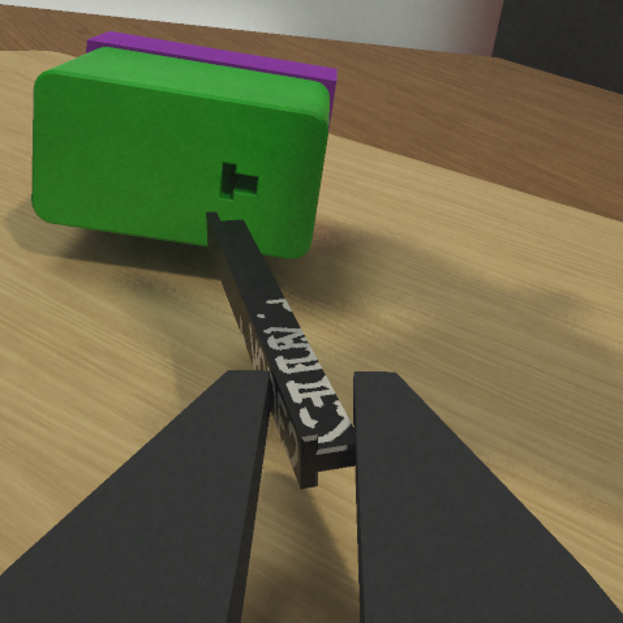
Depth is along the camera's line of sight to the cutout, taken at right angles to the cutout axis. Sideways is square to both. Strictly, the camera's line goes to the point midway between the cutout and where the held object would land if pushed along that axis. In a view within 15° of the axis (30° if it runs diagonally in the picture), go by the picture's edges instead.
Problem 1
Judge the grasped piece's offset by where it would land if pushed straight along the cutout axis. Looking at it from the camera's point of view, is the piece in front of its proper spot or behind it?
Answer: behind
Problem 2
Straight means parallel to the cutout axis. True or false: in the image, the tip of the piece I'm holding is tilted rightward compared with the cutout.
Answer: False
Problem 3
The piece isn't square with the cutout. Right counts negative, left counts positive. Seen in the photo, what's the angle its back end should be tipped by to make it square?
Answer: 16°
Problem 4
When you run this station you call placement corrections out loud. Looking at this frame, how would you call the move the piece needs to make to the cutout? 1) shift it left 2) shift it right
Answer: 1
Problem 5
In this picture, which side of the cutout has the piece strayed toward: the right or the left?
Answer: It has strayed toward the right.
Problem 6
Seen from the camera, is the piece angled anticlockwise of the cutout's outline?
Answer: Yes
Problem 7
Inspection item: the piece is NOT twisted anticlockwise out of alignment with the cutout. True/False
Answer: False
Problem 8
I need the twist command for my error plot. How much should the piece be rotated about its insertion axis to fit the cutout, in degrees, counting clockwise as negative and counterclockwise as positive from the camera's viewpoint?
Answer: -8°
